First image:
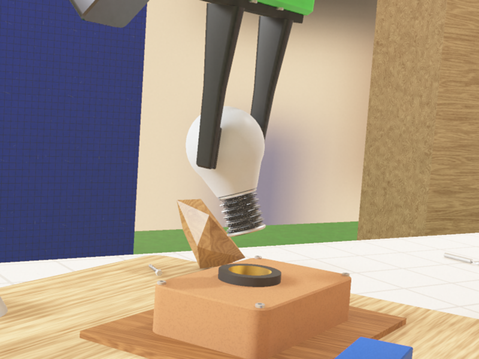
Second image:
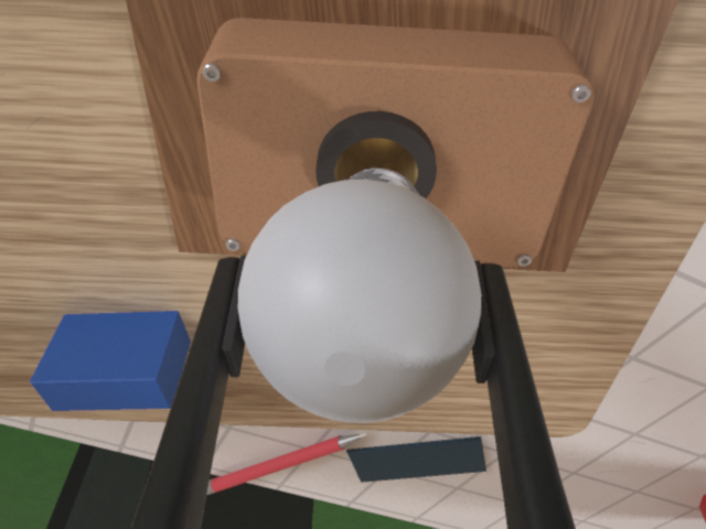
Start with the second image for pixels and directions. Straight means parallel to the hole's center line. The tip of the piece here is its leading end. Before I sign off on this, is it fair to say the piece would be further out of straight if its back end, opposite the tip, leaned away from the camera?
No
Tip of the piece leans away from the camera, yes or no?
Yes
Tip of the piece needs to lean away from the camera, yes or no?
No
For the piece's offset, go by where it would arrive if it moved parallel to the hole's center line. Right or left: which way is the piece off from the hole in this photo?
It's off to the right.
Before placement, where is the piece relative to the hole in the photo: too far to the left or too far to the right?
It's too far to the right.
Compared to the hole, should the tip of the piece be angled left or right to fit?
Left.
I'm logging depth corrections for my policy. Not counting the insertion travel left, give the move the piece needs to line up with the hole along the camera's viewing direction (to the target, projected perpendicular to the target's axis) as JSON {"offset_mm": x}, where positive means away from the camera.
{"offset_mm": 4.4}
